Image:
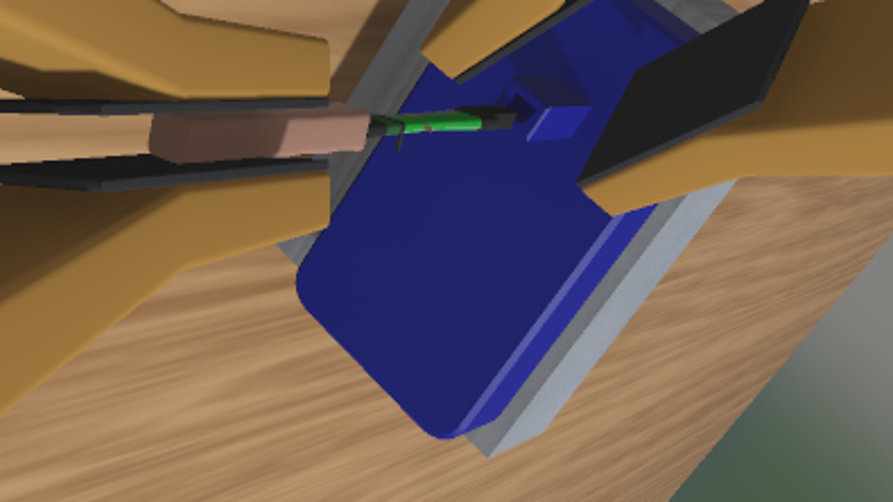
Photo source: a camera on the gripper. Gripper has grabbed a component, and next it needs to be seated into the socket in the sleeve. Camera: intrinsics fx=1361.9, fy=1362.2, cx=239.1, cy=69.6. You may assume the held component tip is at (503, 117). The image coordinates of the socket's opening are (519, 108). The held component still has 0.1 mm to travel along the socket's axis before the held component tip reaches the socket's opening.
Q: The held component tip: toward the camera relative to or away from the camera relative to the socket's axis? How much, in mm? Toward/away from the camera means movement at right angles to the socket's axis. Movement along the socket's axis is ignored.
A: 2.6 mm away
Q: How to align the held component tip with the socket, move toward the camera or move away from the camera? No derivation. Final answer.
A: Toward
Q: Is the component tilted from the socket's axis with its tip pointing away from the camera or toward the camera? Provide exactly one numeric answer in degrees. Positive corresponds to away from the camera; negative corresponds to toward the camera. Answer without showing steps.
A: 0
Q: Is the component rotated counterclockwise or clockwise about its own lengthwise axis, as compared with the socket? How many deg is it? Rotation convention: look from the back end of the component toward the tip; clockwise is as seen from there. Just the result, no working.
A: 23 degrees counterclockwise
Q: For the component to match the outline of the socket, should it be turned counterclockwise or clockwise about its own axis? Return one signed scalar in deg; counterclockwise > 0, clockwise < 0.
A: -23
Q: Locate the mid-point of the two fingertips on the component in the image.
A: (246, 130)
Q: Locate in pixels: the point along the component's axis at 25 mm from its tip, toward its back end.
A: (418, 122)
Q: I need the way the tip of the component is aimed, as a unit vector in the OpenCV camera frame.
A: [0.62, 0.00, 0.79]
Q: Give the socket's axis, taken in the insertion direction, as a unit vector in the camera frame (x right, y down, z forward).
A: [0.62, 0.00, 0.79]
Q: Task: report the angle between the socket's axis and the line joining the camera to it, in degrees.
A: 26
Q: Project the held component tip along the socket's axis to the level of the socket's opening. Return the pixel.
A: (503, 117)
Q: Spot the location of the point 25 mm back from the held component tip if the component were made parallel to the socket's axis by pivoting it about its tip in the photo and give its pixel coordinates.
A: (418, 122)
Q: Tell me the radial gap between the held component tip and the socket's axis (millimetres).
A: 2.8
